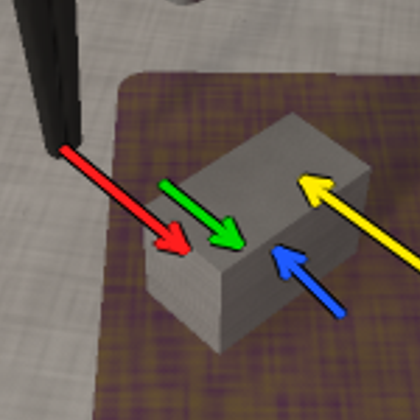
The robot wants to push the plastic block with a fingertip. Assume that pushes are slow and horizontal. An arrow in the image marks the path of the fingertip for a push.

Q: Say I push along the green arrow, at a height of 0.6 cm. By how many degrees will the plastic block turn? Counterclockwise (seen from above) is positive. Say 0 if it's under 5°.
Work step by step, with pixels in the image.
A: The push goes from [163, 184] to [238, 244].
In the image, it goes mostly right.
The center of mass is at [256, 231]. Projected to the push's height, it's at [254, 257].
The push's line passes through the center of mass.
Pushing right, through the center of mass, slides it with almost no turn.
Answer: 0
